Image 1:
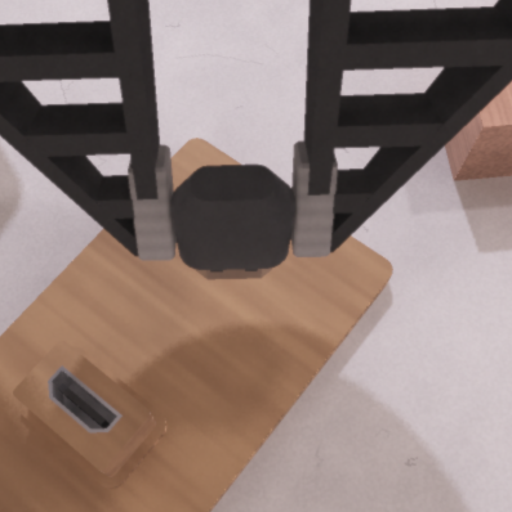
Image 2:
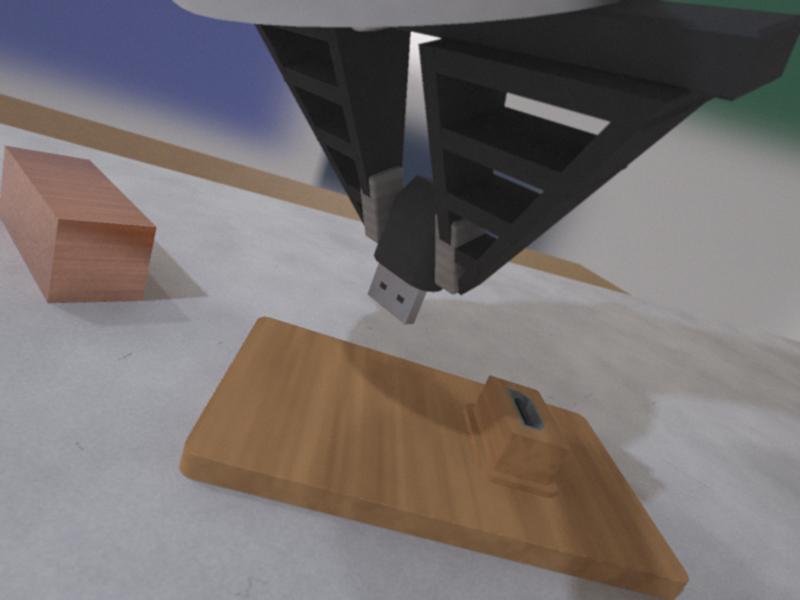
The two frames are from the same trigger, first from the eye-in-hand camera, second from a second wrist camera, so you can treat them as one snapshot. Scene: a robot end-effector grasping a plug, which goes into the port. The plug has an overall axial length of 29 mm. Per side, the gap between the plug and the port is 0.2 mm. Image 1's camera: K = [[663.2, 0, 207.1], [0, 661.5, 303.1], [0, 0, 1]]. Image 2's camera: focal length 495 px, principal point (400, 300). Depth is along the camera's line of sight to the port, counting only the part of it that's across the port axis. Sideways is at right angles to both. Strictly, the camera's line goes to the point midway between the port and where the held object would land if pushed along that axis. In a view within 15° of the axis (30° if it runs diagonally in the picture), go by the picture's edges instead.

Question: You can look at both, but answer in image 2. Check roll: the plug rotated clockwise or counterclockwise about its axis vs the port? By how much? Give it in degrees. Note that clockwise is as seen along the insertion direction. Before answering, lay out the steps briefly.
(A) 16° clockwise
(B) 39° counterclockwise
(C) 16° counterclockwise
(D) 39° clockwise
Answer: Across its tip, its midline runs from (374, 294) to (412, 324)
Matched to the port, that would run from (391, 298) to (393, 321)
So it's rolled about 39° counterclockwise
So: B
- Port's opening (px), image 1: (80, 402)
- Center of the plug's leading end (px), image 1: (234, 268)
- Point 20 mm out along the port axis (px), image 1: (52, 373)
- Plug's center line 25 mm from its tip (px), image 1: (232, 198)
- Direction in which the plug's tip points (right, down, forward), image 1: [0.04, 0.37, 0.93]
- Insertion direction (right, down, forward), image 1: [0.04, 0.37, 0.93]
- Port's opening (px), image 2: (526, 409)
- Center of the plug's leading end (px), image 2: (392, 309)
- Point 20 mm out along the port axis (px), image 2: (565, 334)
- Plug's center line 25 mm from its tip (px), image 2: (432, 205)
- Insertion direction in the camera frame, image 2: [-0.34, 0.88, 0.33]
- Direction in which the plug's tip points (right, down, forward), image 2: [-0.34, 0.88, 0.33]
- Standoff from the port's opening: 9.9 mm
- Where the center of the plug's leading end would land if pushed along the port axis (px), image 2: (378, 346)
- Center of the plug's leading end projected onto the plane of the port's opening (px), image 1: (234, 289)
